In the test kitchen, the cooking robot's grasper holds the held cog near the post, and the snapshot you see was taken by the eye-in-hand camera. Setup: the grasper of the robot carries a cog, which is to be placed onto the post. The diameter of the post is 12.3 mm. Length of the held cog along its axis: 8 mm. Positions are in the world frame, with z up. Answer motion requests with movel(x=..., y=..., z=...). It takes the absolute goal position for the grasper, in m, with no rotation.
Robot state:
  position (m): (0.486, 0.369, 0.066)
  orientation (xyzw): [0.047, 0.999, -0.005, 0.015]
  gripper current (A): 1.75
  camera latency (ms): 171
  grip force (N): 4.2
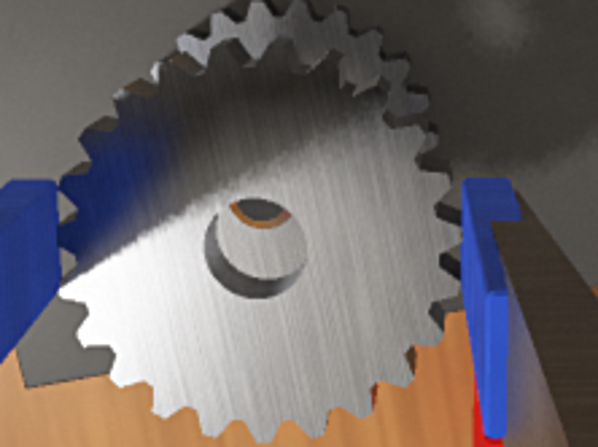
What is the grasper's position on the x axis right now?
0.486 m
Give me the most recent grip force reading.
4.2 N
